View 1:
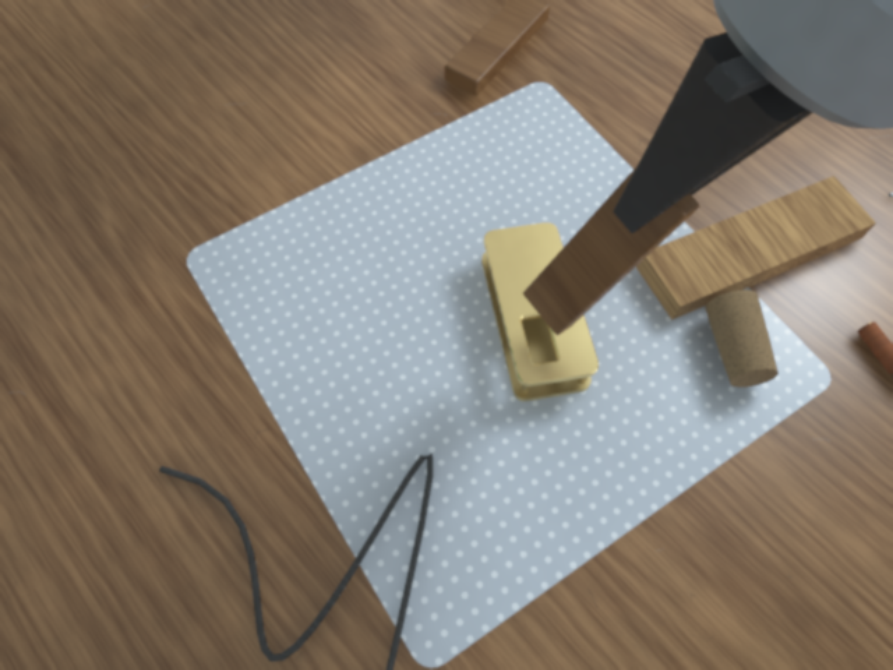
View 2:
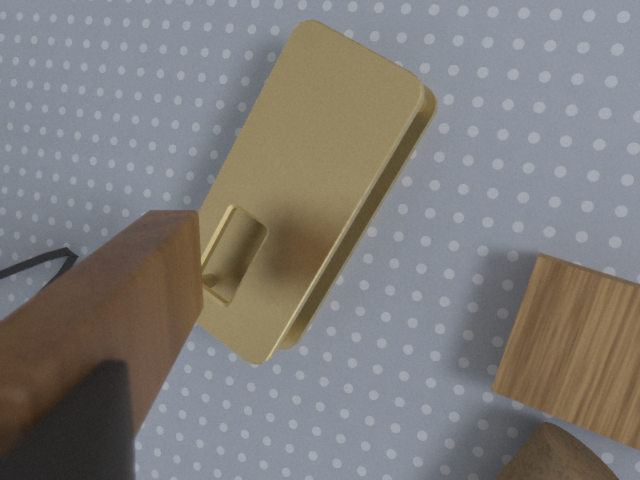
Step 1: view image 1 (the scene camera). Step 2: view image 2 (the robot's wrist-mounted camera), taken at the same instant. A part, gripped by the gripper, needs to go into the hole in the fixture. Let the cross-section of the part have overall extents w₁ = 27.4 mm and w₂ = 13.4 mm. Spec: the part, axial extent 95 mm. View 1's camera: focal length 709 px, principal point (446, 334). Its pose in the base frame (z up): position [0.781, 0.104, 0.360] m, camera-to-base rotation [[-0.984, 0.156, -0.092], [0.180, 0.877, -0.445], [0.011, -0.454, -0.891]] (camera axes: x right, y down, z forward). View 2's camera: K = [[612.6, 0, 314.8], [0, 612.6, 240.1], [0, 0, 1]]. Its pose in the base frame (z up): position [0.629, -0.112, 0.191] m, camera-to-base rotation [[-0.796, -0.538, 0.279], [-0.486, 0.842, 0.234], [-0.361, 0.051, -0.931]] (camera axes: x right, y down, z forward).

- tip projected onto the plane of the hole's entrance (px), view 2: (230, 253)
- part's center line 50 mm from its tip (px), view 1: (604, 251)
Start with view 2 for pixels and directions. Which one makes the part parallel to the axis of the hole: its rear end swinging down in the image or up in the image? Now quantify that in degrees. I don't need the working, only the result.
up, 14°
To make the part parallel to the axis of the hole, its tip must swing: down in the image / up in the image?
down
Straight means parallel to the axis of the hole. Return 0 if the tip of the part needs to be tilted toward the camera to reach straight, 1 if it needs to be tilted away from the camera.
0
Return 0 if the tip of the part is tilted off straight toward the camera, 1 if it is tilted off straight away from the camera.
1
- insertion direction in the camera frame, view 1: [-0.01, 0.45, 0.89]
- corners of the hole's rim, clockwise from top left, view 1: (520, 317), (546, 313), (559, 359), (533, 363)
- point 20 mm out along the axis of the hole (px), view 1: (544, 320)
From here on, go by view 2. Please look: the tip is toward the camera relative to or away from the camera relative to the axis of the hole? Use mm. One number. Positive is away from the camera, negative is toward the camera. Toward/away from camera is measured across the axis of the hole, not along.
-0.6
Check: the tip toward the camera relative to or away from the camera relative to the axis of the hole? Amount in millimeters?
toward, 0.6 mm
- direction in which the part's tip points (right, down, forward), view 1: [-0.40, 0.49, 0.78]
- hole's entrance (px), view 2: (228, 256)
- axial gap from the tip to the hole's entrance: 28.7 mm
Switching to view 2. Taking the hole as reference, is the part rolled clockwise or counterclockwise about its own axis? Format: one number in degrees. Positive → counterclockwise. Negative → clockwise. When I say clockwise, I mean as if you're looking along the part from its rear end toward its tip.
30
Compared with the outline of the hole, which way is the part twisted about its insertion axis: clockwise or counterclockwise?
It's twisted counterclockwise.
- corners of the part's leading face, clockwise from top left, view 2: (149, 212), (195, 212), (201, 307), (157, 307)
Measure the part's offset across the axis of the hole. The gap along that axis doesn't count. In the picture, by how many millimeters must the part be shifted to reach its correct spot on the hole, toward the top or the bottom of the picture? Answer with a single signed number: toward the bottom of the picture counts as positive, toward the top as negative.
+0.8 mm
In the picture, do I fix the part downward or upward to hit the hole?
Fix it downward in the picture.
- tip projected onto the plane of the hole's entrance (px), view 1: (539, 336)
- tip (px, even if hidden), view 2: (176, 260)
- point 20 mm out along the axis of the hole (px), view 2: (192, 261)
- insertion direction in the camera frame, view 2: [0.36, -0.05, 0.93]
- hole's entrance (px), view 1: (539, 338)
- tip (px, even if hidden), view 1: (546, 310)
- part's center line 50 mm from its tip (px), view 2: (112, 339)
